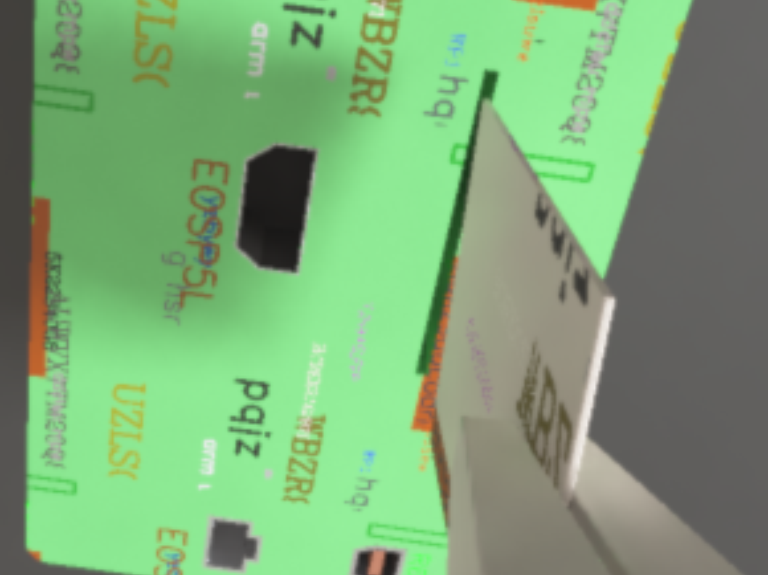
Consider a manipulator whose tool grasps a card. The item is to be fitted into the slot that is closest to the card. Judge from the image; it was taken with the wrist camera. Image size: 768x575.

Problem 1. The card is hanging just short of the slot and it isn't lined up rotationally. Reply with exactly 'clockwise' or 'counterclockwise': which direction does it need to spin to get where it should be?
clockwise
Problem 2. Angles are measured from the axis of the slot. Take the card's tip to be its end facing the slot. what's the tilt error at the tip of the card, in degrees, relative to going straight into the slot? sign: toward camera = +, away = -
-11°
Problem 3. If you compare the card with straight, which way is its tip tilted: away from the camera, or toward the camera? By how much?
Away from the camera, 11 degrees
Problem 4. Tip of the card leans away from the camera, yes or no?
Yes
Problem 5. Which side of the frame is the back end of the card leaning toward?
Right
